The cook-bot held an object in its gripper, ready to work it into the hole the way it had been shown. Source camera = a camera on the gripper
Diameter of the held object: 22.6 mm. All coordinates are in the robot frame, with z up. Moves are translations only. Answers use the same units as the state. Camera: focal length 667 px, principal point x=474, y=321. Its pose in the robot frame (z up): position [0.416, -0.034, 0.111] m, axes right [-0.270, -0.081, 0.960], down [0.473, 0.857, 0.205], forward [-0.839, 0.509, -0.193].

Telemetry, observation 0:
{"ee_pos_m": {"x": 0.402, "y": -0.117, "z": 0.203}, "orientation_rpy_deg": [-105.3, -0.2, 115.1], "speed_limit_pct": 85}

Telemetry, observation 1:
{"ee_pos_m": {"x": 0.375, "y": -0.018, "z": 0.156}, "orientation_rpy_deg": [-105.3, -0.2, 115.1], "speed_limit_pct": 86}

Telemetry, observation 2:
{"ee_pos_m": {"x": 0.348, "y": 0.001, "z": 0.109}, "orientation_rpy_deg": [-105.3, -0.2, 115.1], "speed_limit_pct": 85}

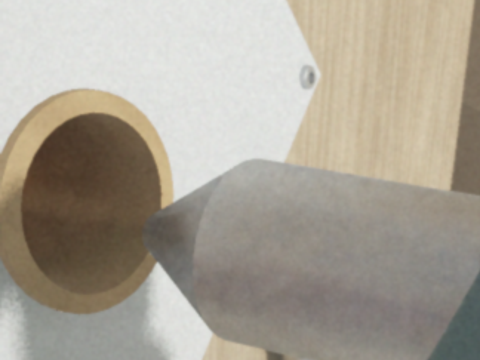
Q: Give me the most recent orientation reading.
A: [-105.3, -0.2, 115.1]
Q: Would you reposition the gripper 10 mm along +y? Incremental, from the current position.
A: {"x": 0.000, "y": 0.010, "z": 0.000}
